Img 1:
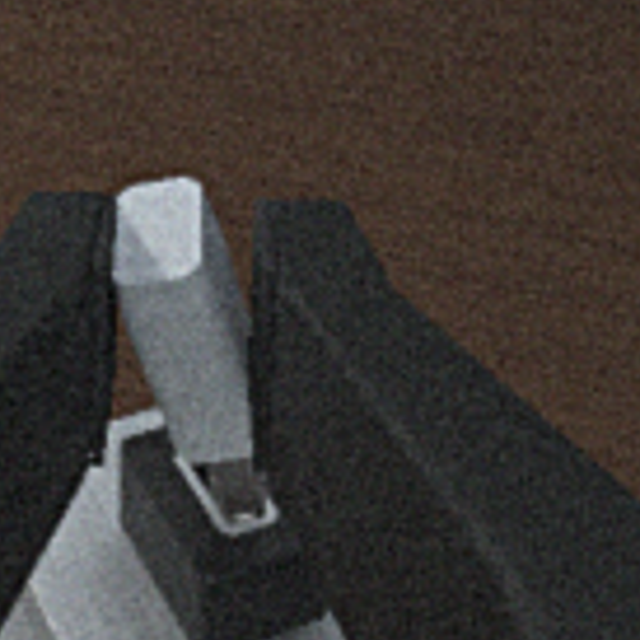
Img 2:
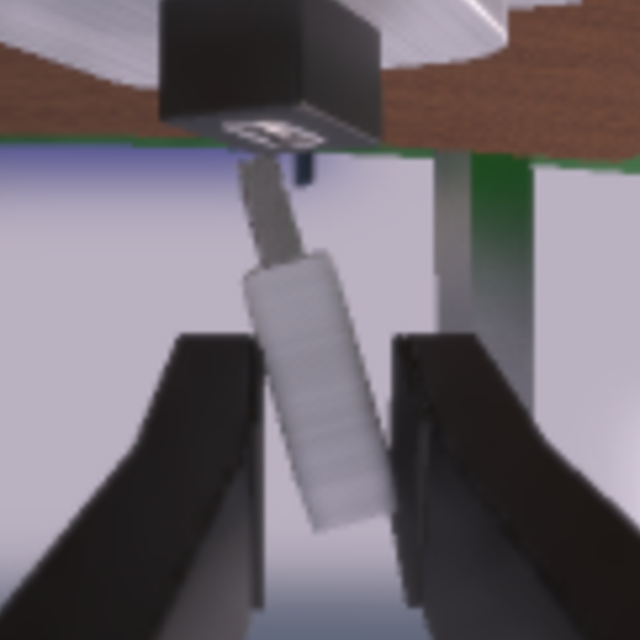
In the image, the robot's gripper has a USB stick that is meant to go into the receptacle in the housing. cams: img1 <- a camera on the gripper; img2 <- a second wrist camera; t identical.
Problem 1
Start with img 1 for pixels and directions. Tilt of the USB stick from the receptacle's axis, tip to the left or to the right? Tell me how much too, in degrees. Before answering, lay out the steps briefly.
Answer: Tip at (245, 472)
30 mm back along its center line: (182, 300)
If it were straight, that would be at (259, 271)
The difference has a component of 75.1 px to the left
At about 9.63 px/mm, that's 75.1 / 9.63 = 7.8 mm
Its rear end leans asin(7.8 / 30) = 15° that way, so its tip points to the right
Answer: Right, 15°
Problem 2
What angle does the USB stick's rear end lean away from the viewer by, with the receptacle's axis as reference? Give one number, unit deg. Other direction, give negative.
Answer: -8
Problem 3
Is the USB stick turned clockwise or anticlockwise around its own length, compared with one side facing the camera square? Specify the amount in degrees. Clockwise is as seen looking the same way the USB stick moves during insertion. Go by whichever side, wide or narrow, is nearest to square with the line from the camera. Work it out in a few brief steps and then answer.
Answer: Across its tip, its midline runs from (226, 474) to (264, 469)
Square to the camera, that would run from (227, 478) to (264, 465)
So it's rolled about 15° clockwise
Answer: Clockwise, 15°
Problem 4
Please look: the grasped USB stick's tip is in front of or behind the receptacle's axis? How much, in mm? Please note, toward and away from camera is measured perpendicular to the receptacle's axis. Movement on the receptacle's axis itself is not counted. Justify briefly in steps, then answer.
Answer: Img 1: tip at (245, 472), receptacle at (225, 485)
Img 2: tip at (256, 172), receptacle at (275, 133)
Let g be the gap along the axis, d the offset away from img 1's camera, and s the offset to the right in img 1
s ≈ 2.3 mm
In img 1 it looks 1.7 mm out along the axis: 0.69 g + 0.72 d - 0.01 s = 1.7
In img 2 it looks 4.4 mm out along the axis: 0.98 g + 0.2 d - 0.01 s = 4.4
Solving: g = 5.0 mm, d = -2.4 mm
Answer: In front, 2.4 mm
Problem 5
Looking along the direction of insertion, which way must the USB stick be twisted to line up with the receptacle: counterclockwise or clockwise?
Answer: counterclockwise
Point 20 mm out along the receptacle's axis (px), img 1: (232, 360)
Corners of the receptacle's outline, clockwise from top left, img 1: (183, 456), (221, 444), (269, 515), (229, 528)
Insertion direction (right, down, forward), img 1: [-0.01, 0.78, 0.62]
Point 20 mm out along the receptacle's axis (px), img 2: (276, 306)
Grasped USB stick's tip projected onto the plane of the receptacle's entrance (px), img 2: (256, 129)
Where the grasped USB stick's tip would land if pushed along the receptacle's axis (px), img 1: (243, 501)
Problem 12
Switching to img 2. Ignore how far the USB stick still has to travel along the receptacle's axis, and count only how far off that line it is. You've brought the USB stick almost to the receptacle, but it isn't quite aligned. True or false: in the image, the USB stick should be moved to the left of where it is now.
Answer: False
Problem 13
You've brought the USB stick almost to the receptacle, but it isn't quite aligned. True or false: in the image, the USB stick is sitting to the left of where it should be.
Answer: True
